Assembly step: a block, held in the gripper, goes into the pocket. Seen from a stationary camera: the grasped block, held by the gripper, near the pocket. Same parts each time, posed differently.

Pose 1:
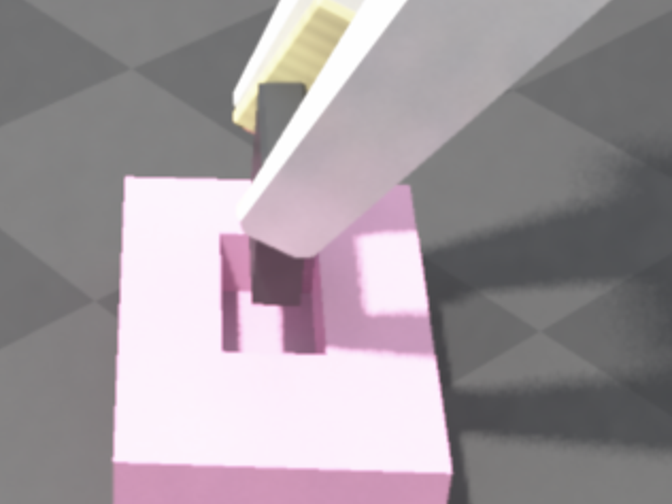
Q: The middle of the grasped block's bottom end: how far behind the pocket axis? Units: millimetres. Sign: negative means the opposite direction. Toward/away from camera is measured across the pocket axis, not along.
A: 0.0
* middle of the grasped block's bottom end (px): (273, 265)
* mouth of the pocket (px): (271, 291)
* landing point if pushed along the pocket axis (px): (271, 291)

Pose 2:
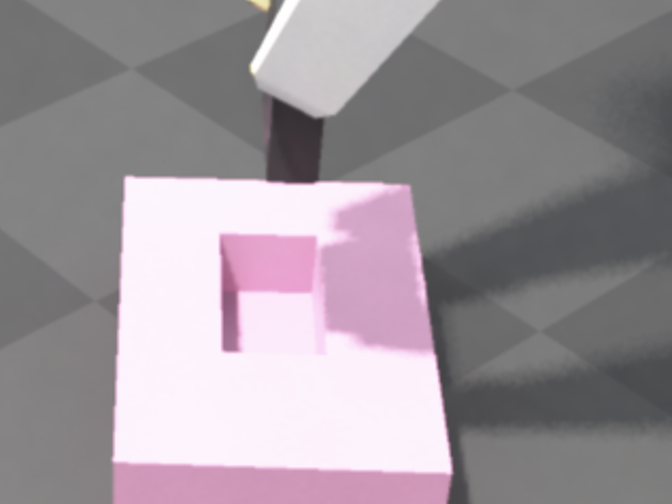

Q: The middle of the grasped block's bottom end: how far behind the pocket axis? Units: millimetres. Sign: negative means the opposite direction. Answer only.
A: -2.8
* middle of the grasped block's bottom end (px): (288, 145)
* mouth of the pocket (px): (271, 291)
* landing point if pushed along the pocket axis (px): (275, 307)

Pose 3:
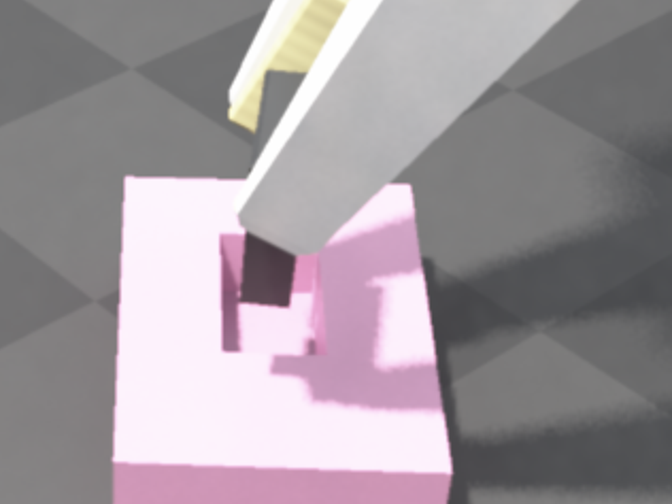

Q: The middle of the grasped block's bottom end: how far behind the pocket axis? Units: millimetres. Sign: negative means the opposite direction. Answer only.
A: -9.0
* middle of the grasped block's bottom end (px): (271, 259)
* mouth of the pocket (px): (271, 291)
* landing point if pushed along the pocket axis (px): (265, 340)

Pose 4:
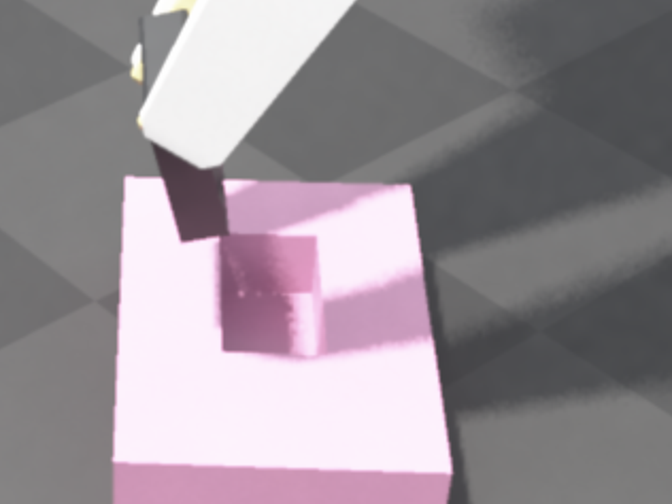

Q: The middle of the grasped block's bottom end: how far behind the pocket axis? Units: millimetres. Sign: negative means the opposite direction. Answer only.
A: -1.4
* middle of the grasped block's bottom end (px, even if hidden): (201, 192)
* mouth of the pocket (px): (271, 291)
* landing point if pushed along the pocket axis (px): (196, 294)

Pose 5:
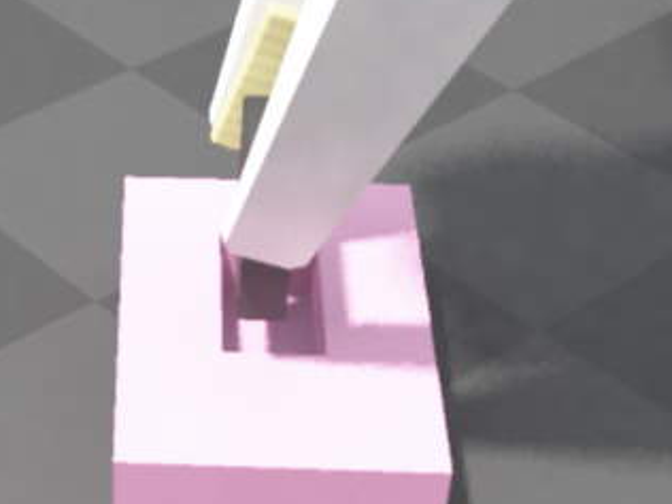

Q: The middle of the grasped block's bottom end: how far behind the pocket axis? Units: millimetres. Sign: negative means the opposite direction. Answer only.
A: -2.3
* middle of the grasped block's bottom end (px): (259, 280)
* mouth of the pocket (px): (271, 291)
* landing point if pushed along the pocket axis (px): (257, 302)

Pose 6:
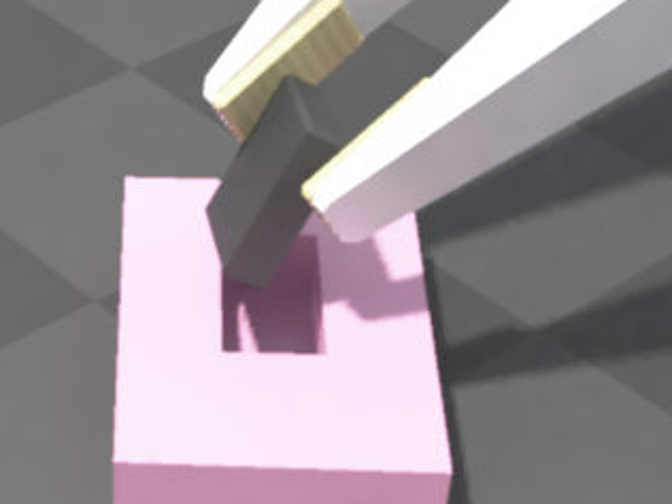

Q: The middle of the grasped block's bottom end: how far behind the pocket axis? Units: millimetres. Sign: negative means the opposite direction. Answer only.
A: 1.5
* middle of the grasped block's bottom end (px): (230, 253)
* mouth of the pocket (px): (271, 291)
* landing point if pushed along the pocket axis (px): (228, 280)
